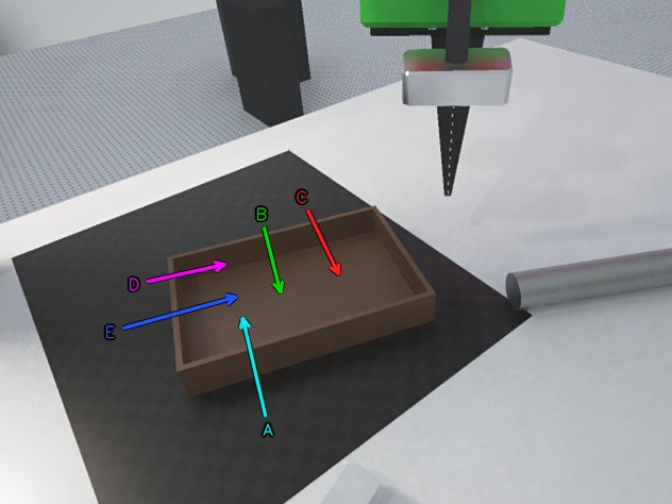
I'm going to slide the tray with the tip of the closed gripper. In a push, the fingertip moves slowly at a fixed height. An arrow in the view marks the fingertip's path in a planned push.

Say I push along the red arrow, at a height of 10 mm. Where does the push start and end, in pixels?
From [307, 210] to [338, 273]

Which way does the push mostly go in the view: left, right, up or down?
down

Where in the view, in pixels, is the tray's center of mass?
[296, 292]

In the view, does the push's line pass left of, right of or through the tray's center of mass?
Right of it

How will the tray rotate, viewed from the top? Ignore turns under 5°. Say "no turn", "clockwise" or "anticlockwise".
clockwise
